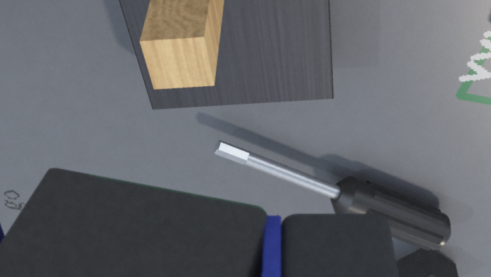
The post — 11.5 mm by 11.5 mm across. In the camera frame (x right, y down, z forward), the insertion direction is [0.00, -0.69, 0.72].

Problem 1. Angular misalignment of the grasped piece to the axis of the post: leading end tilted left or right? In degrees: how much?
Right, 13 deg
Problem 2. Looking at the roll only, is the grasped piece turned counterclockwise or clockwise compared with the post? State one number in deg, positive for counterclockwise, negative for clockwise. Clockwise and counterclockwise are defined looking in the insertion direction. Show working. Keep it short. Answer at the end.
Across its leading end, its midline runs from (72, 232) to (269, 272)
Matched to the post, that would run from (74, 236) to (269, 267)
So it's rolled about 5° clockwise
=> -5
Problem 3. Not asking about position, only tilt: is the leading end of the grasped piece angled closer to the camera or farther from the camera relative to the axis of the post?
Closer
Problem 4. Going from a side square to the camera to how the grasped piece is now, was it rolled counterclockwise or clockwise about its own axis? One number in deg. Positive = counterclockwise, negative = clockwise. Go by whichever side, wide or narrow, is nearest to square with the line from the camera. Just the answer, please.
20
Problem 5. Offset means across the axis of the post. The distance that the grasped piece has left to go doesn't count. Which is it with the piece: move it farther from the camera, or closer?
Move it farther from the camera, 3.3 mm.
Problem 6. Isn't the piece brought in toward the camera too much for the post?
Yes
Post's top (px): (178, 64)
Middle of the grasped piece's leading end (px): (168, 251)
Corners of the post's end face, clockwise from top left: (139, 41), (204, 36), (214, 85), (153, 89)
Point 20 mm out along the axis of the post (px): (163, 144)
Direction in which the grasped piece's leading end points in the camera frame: [0.23, -0.67, 0.70]
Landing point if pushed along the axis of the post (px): (198, 53)
